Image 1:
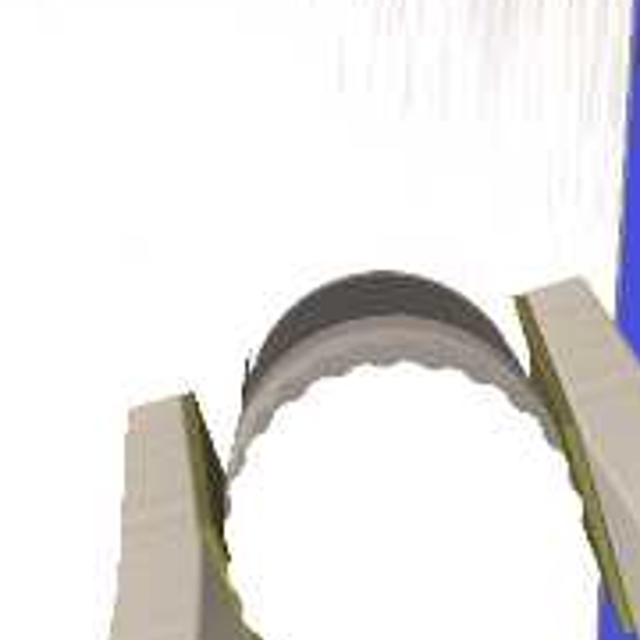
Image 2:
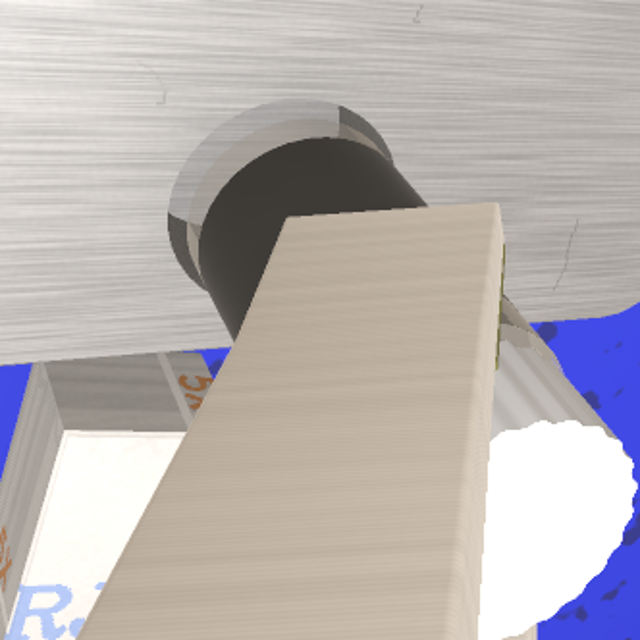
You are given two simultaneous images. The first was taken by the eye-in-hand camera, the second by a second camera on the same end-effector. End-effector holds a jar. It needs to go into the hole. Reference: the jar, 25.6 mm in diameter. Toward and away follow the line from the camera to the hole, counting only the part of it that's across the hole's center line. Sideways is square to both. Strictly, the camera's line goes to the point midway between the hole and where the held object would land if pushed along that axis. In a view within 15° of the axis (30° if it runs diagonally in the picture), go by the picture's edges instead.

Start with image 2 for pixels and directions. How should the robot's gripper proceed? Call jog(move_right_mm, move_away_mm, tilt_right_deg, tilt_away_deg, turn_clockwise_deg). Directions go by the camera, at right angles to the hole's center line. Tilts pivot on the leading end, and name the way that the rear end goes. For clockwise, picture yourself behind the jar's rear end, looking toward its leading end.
jog(-0.1, 1.0, 0, 0, 0)
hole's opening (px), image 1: (394, 397)
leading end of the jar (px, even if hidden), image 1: (385, 405)
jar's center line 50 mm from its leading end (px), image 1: (399, 511)
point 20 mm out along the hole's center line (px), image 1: (399, 432)
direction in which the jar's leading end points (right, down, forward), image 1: [0.13, 0.01, 0.99]
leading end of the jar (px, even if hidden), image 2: (290, 209)
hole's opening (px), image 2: (287, 206)
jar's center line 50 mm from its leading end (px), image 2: (462, 464)
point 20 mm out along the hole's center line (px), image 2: (343, 290)
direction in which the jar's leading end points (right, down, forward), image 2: [-0.48, -0.46, 0.75]
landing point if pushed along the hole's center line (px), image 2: (284, 200)
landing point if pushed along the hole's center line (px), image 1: (384, 401)
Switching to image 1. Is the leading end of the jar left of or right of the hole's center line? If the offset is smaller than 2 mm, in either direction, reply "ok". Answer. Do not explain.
ok
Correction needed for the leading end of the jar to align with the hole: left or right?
right
